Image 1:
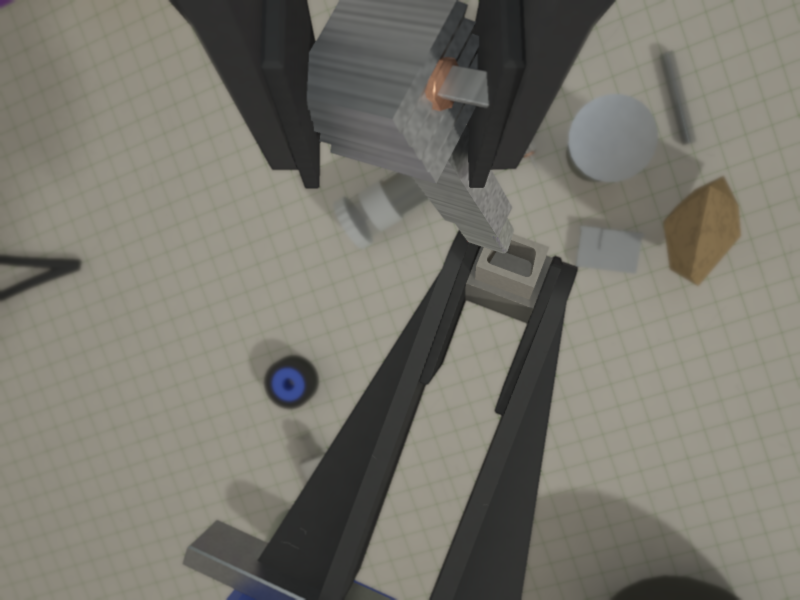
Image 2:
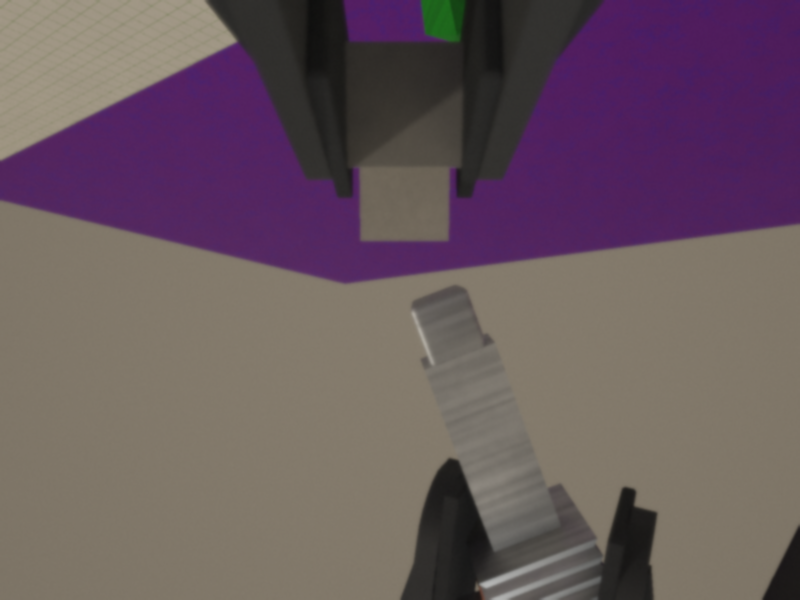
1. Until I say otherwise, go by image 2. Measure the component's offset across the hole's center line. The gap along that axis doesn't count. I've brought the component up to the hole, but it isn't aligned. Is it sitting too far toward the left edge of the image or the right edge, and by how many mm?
The right edge, 4.6 mm
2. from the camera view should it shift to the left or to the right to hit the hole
to the left
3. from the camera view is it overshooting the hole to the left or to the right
to the right
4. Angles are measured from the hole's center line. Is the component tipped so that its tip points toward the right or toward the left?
Its tip points toward the left.
